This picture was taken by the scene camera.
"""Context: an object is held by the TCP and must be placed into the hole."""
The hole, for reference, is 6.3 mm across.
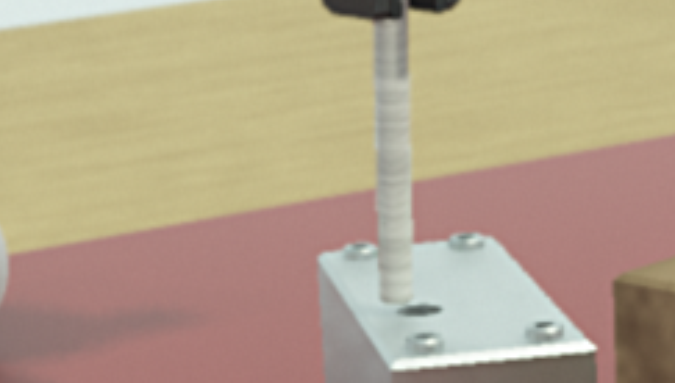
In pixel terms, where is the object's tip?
(396,302)
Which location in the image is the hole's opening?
(419,310)
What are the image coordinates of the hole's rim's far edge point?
(419,304)
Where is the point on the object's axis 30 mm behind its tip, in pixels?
(391,80)
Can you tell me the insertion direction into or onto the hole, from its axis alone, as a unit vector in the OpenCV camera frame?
[0.06, 0.94, 0.34]
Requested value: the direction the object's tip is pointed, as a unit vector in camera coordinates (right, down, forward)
[0.03, 0.95, 0.32]
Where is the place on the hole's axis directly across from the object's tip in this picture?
(418,299)
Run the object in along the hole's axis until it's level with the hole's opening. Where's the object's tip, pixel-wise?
(396,313)
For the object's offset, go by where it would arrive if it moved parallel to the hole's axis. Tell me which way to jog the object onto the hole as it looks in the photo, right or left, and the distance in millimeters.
Right, 3 millimeters
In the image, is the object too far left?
Yes
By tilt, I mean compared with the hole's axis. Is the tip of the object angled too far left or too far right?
Too far left
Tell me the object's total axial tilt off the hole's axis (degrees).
2 degrees
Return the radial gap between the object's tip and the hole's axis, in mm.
3 mm
